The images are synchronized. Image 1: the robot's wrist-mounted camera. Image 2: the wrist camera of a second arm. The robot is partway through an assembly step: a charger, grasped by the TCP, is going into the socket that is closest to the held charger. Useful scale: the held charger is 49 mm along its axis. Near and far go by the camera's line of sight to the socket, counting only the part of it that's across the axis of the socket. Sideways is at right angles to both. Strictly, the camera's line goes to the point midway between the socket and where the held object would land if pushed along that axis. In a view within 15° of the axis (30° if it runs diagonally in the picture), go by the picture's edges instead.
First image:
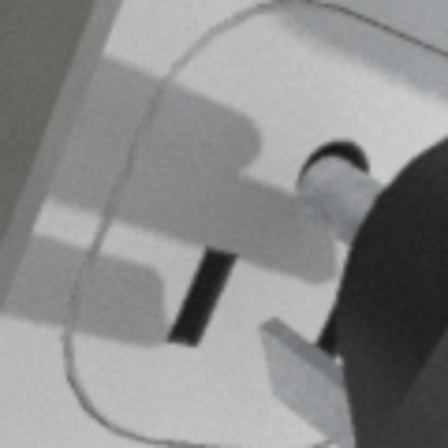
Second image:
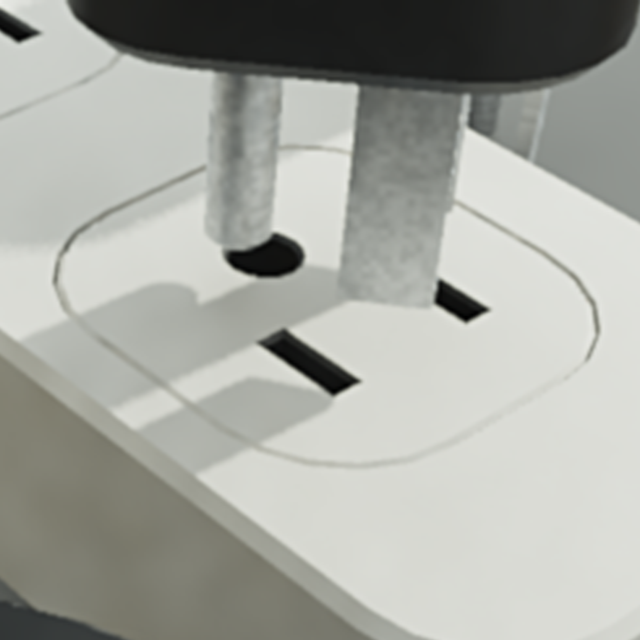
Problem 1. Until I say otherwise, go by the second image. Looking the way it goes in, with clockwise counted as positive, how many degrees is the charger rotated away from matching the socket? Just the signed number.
-36
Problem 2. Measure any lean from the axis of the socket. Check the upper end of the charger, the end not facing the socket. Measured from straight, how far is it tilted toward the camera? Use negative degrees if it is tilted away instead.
-3°
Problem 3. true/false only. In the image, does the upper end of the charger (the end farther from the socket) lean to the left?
true
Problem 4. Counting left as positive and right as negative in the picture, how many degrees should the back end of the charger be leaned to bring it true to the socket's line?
-2°
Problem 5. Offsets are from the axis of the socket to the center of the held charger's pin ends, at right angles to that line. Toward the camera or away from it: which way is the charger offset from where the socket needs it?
Away
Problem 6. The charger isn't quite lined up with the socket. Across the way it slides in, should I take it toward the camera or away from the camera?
toward
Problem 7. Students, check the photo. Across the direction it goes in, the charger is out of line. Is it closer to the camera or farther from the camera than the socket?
Farther
